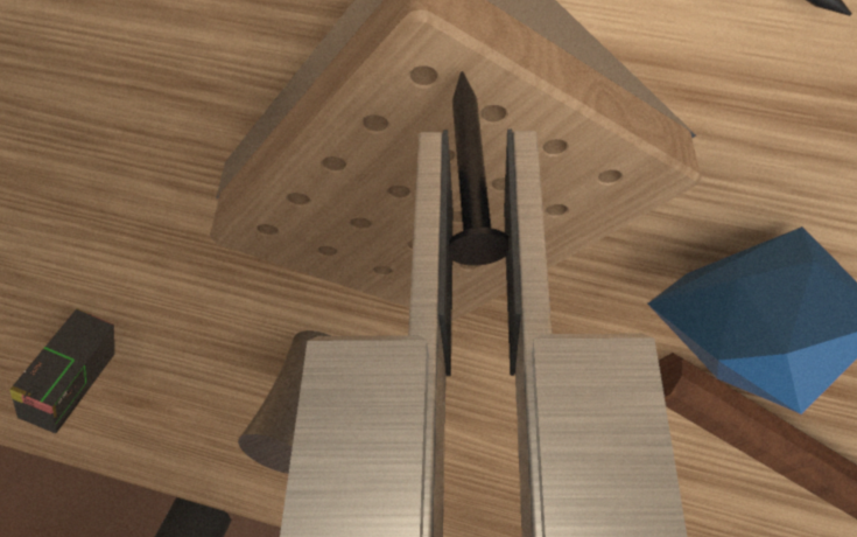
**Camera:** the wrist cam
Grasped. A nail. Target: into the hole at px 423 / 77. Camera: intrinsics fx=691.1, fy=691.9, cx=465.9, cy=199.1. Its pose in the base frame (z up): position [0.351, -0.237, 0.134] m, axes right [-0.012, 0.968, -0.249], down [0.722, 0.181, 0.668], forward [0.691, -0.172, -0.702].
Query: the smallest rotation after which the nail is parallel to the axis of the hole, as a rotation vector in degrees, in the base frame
[4, -2, 0]
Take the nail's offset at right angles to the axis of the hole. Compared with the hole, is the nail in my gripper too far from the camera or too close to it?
It's too close to the camera.
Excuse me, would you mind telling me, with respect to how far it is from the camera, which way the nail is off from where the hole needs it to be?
Too near the camera
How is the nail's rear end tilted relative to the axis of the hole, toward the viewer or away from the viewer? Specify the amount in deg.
Away, 1°
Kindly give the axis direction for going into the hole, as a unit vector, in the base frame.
[-0.20, -0.25, -0.95]
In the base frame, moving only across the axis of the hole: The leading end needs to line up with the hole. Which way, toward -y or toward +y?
-y
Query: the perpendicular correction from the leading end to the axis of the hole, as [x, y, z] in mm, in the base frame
[3.3, -6.8, 1.1]
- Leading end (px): (461, 72)
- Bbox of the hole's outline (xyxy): [410, 67, 437, 86]
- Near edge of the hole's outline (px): (423, 67)
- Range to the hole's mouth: 12.6 cm
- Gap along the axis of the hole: 2.1 mm
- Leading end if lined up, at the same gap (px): (423, 85)
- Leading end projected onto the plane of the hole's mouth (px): (462, 63)
